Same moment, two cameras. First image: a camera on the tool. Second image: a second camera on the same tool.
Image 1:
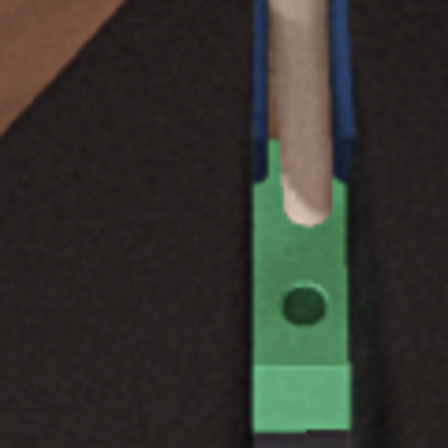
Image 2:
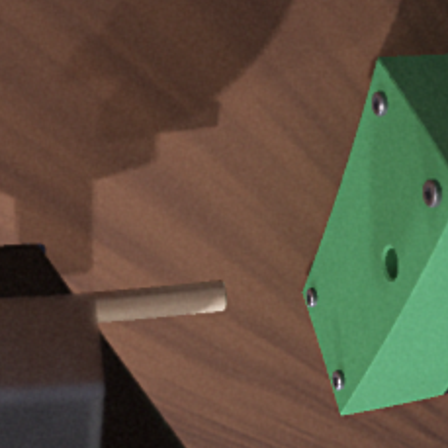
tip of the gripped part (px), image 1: [308, 206]
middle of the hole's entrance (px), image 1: [304, 304]
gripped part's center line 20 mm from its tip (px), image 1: [302, 98]
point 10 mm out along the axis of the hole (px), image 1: [307, 270]
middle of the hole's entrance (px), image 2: [390, 263]
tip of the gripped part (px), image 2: [224, 295]
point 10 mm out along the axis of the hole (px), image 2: [337, 270]
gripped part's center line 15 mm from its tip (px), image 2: [129, 304]
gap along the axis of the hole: 30.0 mm
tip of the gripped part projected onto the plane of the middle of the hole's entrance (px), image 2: [392, 273]
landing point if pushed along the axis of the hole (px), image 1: [301, 317]
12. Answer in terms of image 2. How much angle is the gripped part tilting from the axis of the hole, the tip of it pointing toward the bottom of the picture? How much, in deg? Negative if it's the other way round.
-0.5
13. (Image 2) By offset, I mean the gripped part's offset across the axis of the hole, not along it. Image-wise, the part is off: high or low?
Low
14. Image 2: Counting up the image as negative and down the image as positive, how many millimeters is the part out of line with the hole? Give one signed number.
+1.7 mm
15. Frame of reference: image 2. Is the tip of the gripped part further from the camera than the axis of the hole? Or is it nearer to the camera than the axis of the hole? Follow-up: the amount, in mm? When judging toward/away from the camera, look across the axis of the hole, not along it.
0.7 mm nearer
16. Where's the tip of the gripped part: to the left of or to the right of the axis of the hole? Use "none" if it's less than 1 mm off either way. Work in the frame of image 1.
none
